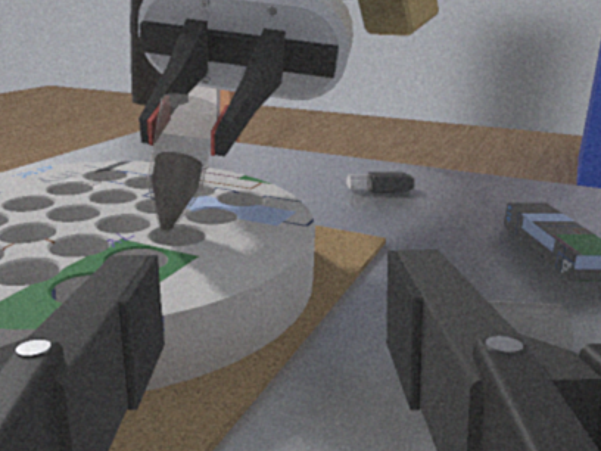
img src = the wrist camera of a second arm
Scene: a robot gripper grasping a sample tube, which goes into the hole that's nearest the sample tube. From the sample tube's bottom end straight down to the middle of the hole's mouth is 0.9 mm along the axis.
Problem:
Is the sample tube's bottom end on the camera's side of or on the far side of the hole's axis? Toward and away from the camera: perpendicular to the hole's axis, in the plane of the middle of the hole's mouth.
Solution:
far side
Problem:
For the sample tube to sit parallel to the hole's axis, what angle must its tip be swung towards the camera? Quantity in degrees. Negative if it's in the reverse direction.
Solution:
8
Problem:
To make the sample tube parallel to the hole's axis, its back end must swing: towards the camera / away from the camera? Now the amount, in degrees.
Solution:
away, 8°
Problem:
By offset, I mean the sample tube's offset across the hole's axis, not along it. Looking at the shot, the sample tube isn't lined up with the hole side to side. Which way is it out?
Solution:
Left
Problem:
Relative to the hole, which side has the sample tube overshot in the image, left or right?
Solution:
Left
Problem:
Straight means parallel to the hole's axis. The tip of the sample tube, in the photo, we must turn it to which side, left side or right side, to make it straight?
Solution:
right
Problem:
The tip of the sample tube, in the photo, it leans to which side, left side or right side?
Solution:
left
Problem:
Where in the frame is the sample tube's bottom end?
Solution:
(165, 229)
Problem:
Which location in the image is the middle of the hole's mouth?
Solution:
(178, 234)
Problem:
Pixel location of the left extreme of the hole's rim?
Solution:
(149, 235)
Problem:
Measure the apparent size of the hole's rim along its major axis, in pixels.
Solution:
56 px
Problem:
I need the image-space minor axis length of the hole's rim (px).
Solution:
20 px
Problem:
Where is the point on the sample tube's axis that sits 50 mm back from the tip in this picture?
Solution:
(187, 121)
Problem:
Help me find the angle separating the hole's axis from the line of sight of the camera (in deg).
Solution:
69°
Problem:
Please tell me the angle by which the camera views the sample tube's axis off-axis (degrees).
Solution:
62°
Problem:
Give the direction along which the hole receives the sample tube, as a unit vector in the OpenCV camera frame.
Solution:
[-0.01, 0.94, 0.33]
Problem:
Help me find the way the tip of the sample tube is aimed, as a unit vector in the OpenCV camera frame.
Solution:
[-0.23, 0.88, 0.42]
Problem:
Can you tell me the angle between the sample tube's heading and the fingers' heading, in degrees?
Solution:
73°
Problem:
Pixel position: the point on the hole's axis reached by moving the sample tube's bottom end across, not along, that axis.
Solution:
(178, 232)
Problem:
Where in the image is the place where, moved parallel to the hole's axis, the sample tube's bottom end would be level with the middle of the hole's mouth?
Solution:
(165, 231)
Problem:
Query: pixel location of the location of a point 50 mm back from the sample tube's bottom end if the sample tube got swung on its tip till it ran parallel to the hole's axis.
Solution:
(161, 115)
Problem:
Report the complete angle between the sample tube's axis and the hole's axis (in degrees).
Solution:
14°
